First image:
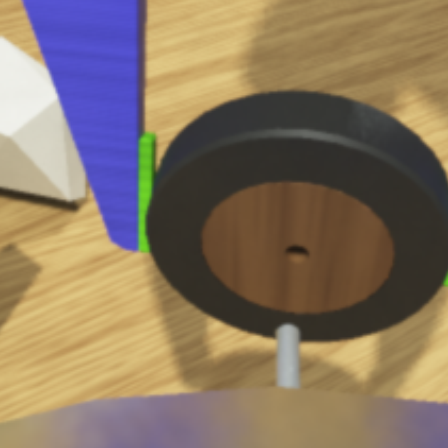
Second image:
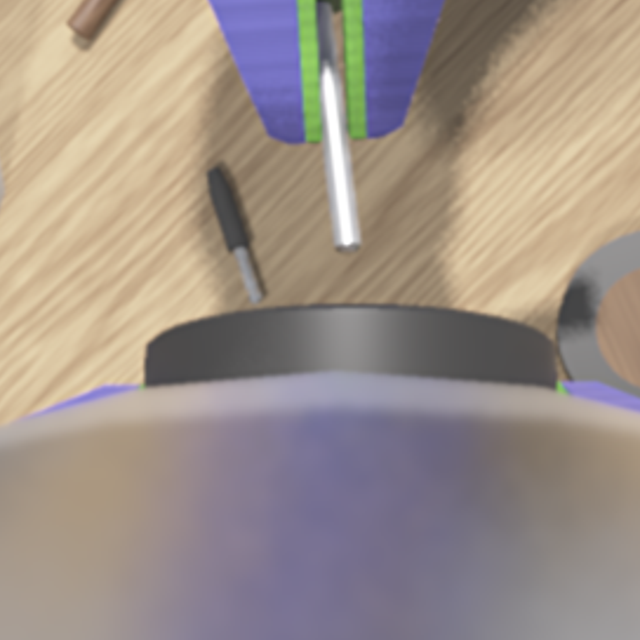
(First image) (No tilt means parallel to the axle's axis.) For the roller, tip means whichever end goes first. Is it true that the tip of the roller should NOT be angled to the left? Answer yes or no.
yes

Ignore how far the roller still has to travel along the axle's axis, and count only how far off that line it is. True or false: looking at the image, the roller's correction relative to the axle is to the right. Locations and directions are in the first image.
False

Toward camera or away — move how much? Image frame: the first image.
3 mm away from the camera.

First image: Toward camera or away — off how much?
3 mm toward the camera.

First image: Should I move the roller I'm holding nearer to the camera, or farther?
I should move it farther.
